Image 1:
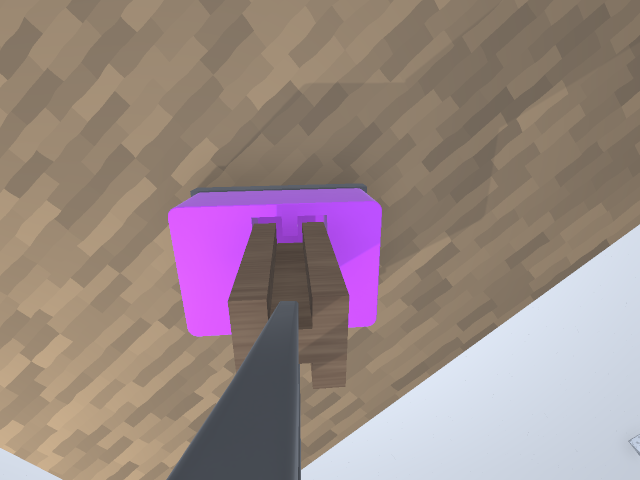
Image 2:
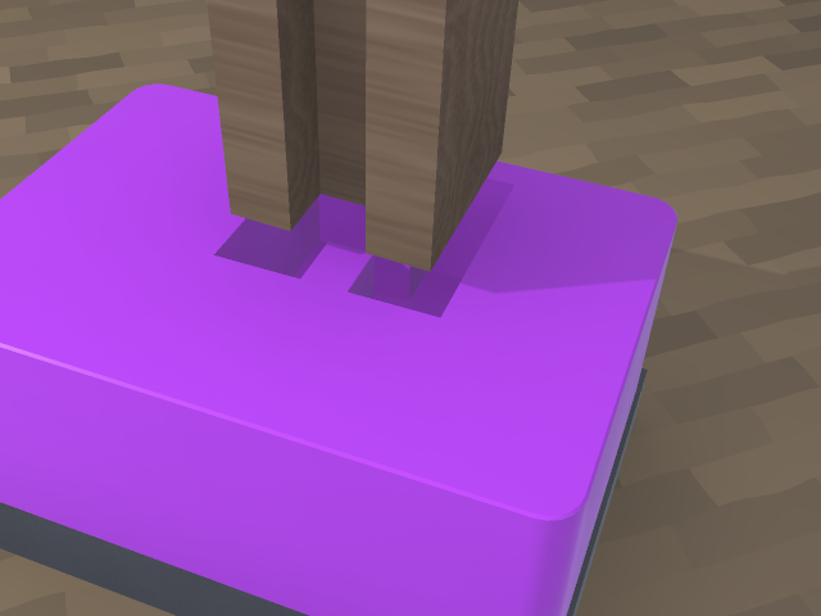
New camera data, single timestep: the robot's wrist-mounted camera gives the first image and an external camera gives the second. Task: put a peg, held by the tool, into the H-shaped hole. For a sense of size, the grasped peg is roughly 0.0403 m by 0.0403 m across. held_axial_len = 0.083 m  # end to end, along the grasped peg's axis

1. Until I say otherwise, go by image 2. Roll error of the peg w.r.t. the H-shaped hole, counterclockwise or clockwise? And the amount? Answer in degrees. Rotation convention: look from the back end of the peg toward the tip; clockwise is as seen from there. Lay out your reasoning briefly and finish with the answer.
Across its tip, its midline runs from (280, 157) to (468, 208)
Matched to the H-shaped hole, that would run from (279, 158) to (469, 207)
So it's rolled about 1° clockwise
Answer: 1 degree clockwise
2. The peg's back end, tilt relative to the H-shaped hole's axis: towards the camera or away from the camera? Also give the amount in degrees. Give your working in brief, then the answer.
Tip at (372, 182)
30 mm back along its center line: (372, 43)
If it were straight, that would be at (372, 40)
The difference has a component of 3.3 px towards the camera
At about 2.61 px/mm, that's 3.3 / 2.61 = 1.3 mm
Its back end leans asin(1.3 / 30) = 2° that way, so its tip points away from the camera
Answer: 2 degrees towards
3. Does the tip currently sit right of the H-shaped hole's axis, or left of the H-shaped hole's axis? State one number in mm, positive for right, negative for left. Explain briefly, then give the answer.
Tip at (372, 182), H-shaped hole at (371, 218)
Gap along the axis ≈ 7.8 mm
Pushed straight in, it lands at (371, 214)
Its miss has a component of 0.1 px left
Scale that way ≈ 4.99 px/mm
Offset = 0.1 / 4.99 = 0.0 mm
Answer: 0.0
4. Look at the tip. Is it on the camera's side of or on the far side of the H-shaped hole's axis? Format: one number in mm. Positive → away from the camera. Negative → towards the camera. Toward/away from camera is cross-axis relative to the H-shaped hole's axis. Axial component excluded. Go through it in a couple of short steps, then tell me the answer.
Image 2: tip at (372, 182), H-shaped hole at (371, 218)
Image 1: tip at (290, 254), H-shaped hole at (291, 251)
Let g be the gap along the axis, d the offset away from image 2's camera, and s the offset to the right in image 2
s ≈ 0.0 mm
In image 2 it looks 7.0 mm out along the axis: 0.81 g + 0.59 d = 7.0
In image 1 it looks 1.7 mm out along the axis: 0.36 g - 0.83 d - 0.42 s = 1.7
Solving: g = 7.7 mm, d = 1.3 mm
Answer: 1.3
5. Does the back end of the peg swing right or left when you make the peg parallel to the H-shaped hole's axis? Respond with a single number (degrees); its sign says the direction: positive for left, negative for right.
0
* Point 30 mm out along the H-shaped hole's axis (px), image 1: (290, 271)
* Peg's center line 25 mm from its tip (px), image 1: (290, 273)
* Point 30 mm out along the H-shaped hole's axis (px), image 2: (372, 83)
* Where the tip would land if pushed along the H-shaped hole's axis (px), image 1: (290, 249)
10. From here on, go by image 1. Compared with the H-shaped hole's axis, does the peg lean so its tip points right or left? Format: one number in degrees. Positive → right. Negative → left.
-1
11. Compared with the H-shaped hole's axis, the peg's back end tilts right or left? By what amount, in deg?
1 degree right
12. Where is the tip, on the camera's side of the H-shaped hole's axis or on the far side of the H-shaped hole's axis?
Camera's side
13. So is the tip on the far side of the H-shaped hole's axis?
No
